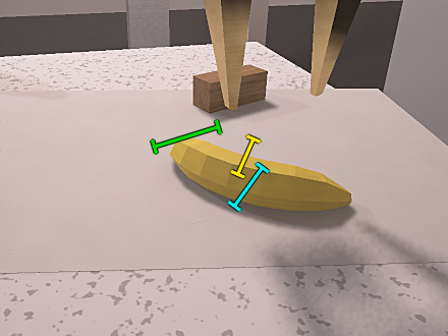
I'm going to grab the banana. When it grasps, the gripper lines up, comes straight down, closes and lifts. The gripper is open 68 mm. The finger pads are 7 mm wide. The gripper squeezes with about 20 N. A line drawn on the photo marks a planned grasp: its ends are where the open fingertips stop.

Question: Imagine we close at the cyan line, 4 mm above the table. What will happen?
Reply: It's held firmly, and lifts cleanly.
